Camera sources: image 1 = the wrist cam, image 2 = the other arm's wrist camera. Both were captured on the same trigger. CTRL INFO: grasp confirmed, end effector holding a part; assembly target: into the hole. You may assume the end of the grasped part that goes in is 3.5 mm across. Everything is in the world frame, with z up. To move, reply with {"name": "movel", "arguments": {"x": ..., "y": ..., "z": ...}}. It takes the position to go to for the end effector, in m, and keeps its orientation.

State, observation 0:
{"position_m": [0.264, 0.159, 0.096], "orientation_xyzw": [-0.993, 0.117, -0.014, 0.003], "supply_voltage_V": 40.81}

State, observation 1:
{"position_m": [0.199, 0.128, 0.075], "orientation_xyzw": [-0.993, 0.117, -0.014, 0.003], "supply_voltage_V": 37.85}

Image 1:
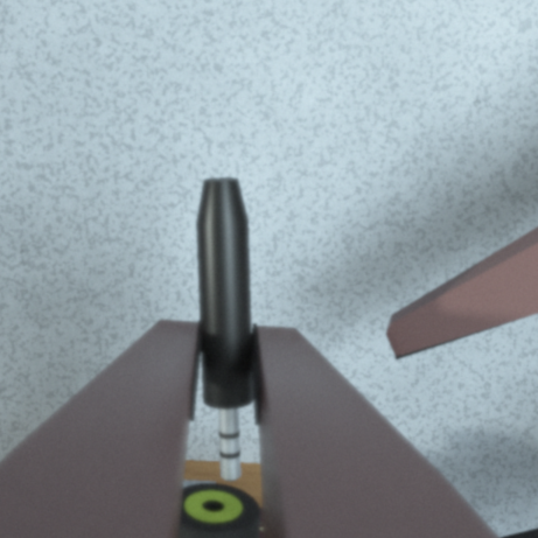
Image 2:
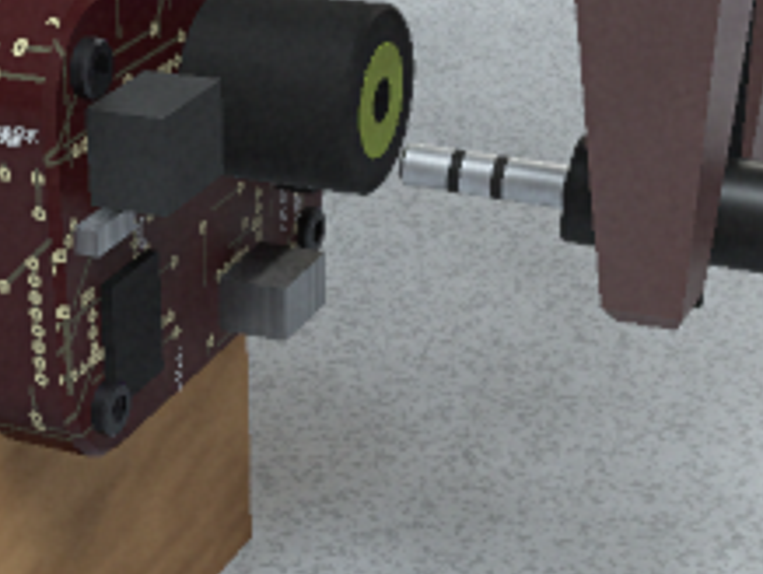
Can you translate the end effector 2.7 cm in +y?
{"name": "movel", "arguments": {"x": 0.199, "y": 0.155, "z": 0.075}}
